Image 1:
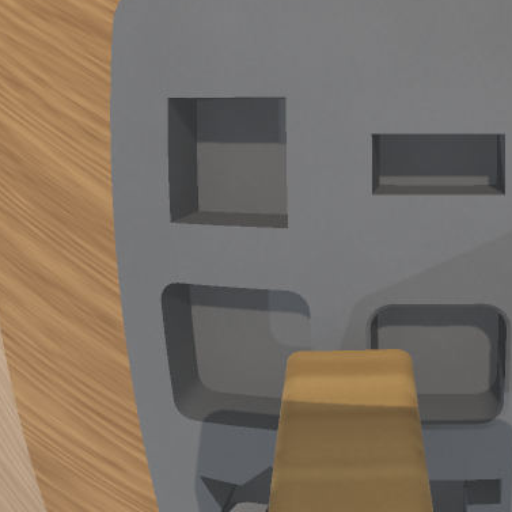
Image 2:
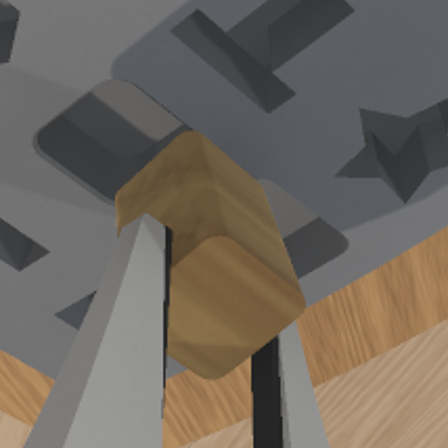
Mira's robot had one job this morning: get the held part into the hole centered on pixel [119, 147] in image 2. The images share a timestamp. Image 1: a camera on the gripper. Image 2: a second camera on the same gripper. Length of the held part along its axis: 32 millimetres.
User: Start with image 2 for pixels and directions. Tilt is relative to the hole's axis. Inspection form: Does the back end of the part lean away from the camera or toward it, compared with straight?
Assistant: The back end leans 16.7° toward the camera.
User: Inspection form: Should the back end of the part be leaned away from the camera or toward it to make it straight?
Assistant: The back end should be leaned 16.7° away from the camera.
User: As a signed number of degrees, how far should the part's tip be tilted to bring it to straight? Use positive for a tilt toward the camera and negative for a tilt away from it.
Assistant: +16.7°
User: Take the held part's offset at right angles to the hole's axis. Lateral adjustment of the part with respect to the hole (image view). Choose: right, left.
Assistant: Left
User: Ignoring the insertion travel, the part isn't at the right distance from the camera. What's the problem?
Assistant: It's too far from the camera.
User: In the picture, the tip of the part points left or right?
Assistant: left
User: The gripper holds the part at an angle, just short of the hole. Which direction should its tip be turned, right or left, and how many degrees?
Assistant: Right, 5.9 degrees
